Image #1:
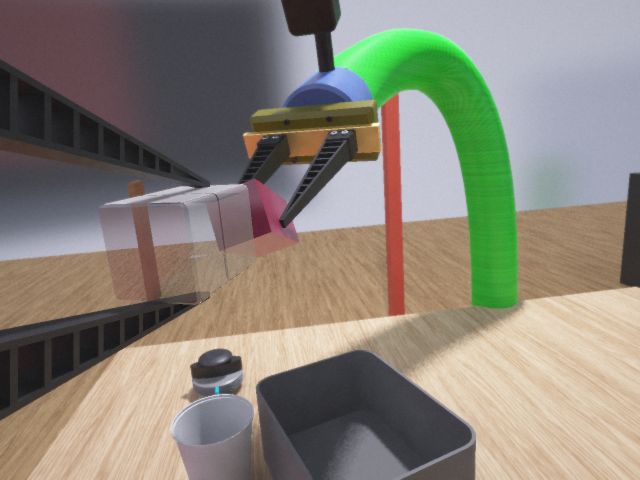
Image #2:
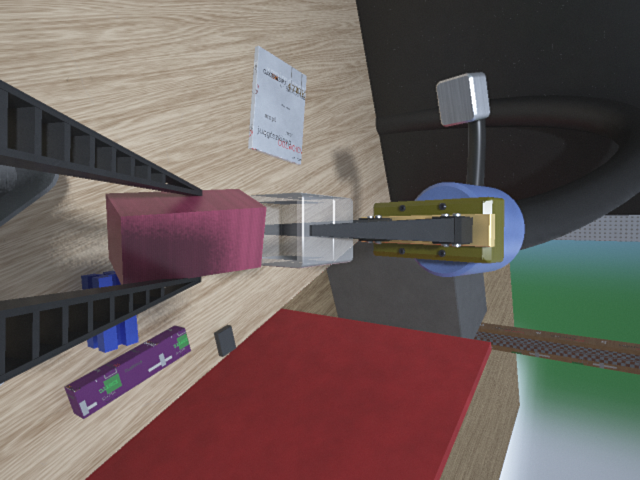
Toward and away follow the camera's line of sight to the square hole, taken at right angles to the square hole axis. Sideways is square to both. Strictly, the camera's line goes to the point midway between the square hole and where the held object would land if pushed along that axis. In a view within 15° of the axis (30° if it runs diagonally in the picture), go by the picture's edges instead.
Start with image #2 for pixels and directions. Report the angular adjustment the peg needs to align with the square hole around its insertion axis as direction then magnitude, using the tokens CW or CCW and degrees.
CCW 19

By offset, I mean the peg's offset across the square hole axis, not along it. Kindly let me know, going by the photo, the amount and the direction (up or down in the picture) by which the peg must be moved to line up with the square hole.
Down, 1.6 mm

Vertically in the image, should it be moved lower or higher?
Lower

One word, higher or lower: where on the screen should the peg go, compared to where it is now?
lower

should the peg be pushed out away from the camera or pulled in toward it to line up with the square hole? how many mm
pushed out away from the camera, 1.2 mm

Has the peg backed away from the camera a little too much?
No

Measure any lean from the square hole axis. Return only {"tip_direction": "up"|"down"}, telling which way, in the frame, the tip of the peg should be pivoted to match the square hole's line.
{"tip_direction": "down"}

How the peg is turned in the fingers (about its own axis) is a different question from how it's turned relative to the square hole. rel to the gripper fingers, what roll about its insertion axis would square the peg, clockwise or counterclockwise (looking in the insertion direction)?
counterclockwise

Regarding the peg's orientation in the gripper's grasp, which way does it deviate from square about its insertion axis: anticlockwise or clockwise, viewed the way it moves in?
Clockwise

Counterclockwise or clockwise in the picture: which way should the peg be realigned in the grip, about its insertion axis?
counterclockwise

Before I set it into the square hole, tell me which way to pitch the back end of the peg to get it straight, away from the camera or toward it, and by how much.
Toward the camera by 20°
